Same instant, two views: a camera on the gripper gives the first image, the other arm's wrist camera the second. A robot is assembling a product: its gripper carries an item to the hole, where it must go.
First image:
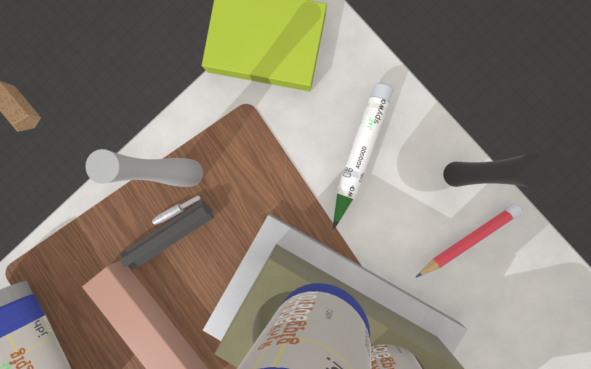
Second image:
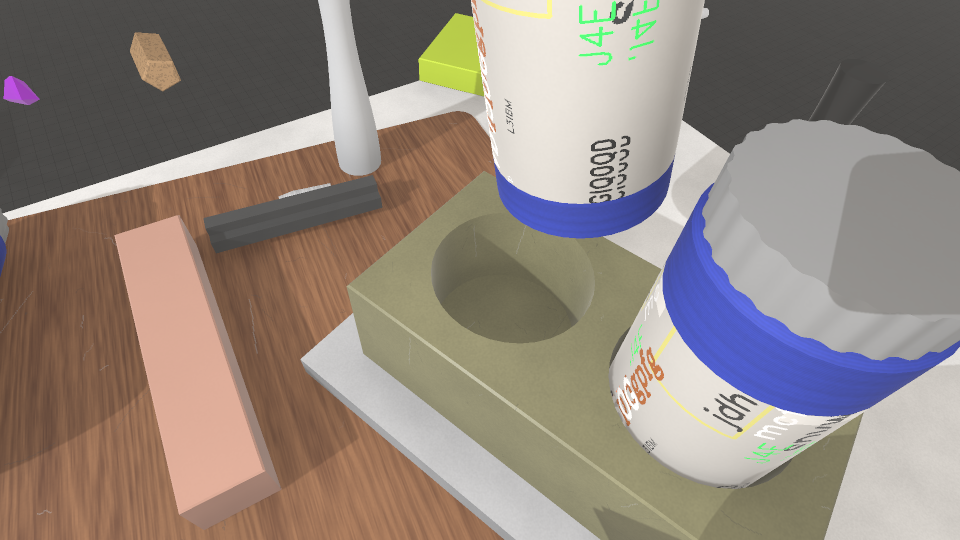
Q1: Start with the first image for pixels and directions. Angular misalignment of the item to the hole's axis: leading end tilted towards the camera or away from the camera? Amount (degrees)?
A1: 0°
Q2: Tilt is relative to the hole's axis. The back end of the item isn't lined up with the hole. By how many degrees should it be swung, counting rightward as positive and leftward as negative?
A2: +11°
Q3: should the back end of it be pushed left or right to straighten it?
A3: right
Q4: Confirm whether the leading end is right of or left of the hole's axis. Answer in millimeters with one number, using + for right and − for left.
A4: 16.8
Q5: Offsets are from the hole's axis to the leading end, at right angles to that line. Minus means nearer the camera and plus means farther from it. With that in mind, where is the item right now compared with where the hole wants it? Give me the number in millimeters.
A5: -16.9 mm
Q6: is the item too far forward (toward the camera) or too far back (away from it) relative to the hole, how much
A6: too far forward, 16.9 mm
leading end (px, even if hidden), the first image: (322, 328)
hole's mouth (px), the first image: (294, 333)
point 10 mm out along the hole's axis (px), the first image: (293, 341)
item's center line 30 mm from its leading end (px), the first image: (313, 358)
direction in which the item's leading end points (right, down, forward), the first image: [0.22, -0.01, 0.98]
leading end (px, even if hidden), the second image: (580, 181)
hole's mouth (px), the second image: (513, 271)
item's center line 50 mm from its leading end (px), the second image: (584, 22)
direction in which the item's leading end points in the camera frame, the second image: [0.13, 0.63, 0.76]
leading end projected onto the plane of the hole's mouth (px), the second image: (564, 241)
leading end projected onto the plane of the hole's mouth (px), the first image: (319, 307)
